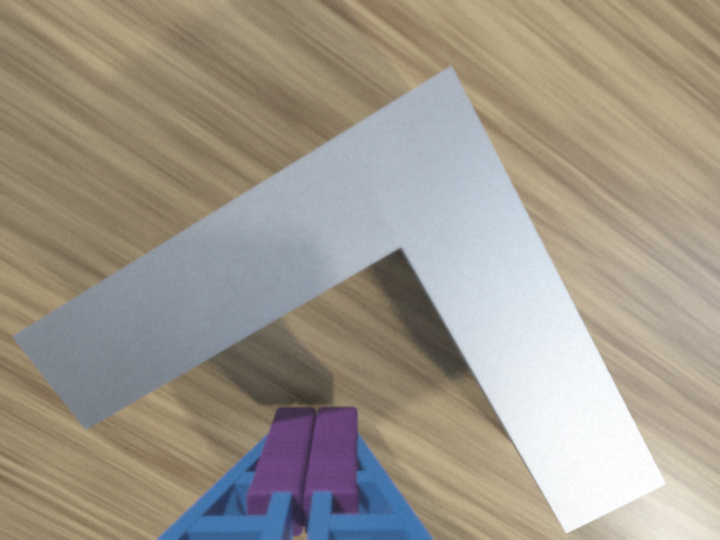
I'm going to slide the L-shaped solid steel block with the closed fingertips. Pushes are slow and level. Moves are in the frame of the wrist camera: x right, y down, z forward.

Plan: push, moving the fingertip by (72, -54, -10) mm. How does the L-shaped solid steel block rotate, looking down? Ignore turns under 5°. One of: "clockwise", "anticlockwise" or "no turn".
anticlockwise

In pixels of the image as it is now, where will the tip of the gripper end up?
(612, 212)

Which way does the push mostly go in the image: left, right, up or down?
right
